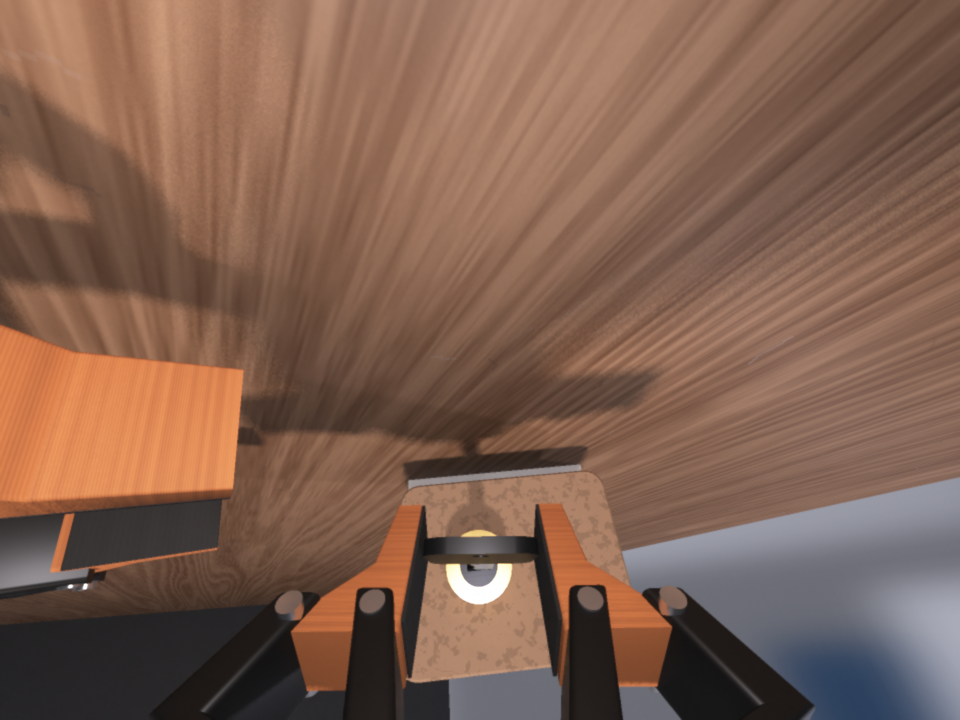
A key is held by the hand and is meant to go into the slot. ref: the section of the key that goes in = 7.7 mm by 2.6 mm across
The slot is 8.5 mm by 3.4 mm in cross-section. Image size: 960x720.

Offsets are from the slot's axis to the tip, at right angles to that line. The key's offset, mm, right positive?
0.8 mm
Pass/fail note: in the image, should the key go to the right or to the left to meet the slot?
To the left
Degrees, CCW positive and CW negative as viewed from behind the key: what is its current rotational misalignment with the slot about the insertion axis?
-5°
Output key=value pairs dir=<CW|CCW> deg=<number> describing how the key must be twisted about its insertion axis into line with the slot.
dir=CCW deg=5
